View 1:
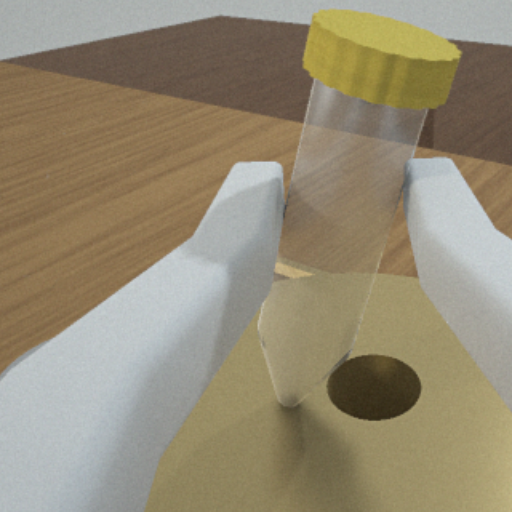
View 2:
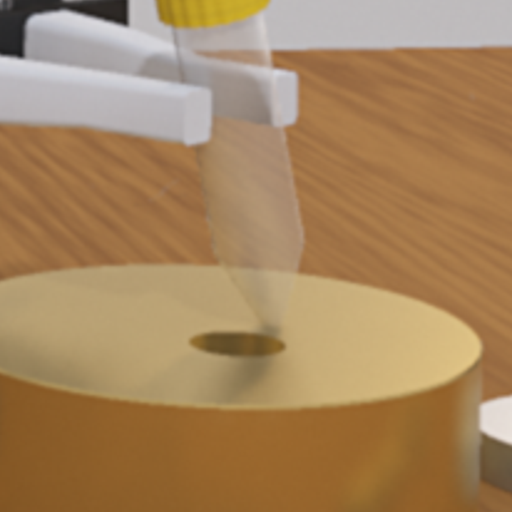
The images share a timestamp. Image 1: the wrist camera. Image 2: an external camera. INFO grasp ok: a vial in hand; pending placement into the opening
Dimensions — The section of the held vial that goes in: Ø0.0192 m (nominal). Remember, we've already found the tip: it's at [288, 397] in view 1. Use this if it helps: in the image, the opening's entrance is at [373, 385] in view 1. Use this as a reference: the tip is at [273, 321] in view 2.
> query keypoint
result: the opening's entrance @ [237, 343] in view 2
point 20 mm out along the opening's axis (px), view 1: [373, 306]
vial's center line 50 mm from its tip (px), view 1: [345, 189]
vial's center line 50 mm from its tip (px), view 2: [232, 102]
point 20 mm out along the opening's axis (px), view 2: [239, 248]
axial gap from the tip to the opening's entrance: 0.8 mm
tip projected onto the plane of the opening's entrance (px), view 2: [273, 325]
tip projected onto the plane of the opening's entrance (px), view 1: [288, 400]
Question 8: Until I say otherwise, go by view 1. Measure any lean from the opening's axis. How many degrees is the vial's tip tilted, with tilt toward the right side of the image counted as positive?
-14.4°
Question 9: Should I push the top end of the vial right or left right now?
Left
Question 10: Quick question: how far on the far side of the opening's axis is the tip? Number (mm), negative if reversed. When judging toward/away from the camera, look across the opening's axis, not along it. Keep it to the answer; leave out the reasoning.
-3.4
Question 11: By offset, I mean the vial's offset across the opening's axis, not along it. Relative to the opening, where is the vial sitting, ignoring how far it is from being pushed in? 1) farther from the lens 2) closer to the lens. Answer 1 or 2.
2
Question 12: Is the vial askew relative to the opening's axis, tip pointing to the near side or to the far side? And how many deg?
far side, 4.1°
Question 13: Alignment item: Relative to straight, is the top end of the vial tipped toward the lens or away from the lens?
The top end is tipped 4.1° toward the lens.
